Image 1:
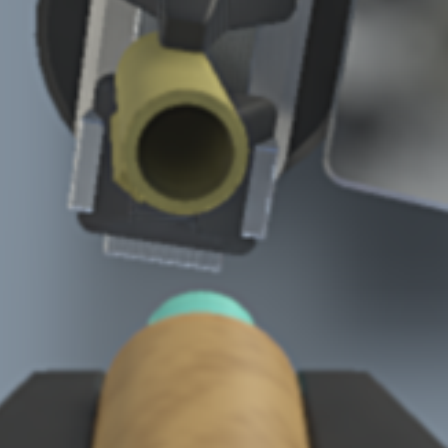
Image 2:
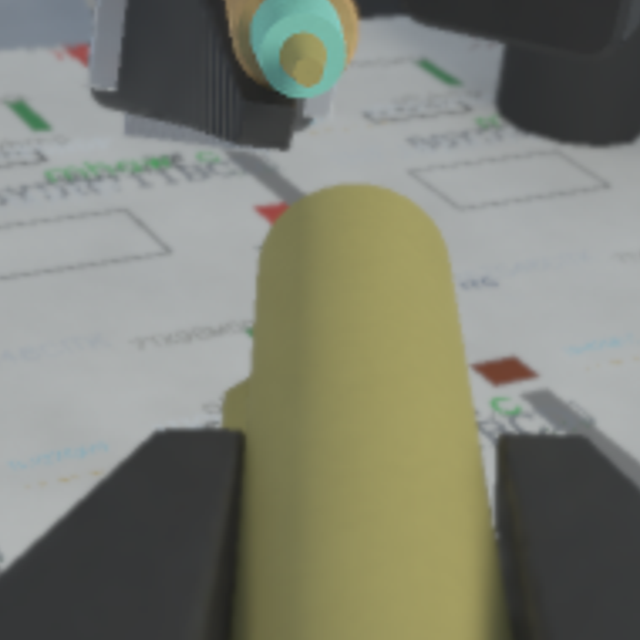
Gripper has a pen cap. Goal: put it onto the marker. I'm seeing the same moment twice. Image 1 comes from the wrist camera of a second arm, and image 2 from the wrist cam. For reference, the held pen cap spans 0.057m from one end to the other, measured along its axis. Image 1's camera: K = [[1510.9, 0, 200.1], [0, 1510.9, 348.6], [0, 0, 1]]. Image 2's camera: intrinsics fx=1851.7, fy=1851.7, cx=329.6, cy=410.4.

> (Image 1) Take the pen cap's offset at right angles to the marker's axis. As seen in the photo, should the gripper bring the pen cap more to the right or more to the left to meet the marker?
It should bring it more to the right.
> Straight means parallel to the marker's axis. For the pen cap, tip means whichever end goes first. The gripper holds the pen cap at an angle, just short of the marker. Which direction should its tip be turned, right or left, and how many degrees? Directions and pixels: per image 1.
Left, 4 degrees
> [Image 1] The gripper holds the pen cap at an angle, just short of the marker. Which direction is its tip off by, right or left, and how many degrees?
Right, 4 degrees
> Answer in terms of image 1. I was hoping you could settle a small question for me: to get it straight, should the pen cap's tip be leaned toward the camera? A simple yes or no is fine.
No
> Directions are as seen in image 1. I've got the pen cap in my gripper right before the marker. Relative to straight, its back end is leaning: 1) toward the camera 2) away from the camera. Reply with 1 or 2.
2
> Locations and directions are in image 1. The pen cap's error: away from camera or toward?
Away from the camera.
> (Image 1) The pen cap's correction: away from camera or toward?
Toward the camera.
